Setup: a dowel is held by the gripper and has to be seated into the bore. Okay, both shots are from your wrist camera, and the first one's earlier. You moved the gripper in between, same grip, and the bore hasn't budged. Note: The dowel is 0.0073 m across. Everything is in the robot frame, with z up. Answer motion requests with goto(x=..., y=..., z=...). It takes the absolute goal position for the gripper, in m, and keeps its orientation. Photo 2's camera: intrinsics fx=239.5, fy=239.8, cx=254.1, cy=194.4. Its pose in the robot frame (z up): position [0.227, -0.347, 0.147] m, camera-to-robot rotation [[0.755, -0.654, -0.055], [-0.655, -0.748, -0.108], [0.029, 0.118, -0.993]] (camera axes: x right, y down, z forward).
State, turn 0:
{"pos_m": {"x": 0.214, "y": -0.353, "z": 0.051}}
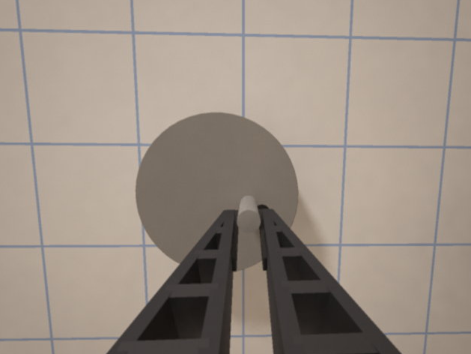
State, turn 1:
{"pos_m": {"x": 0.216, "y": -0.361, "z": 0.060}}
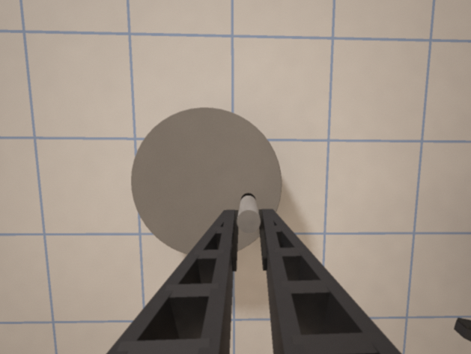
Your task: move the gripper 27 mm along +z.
goto(x=0.216, y=-0.361, z=0.087)
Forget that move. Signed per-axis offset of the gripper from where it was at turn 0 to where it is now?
{"x": 0.002, "y": -0.008, "z": 0.009}
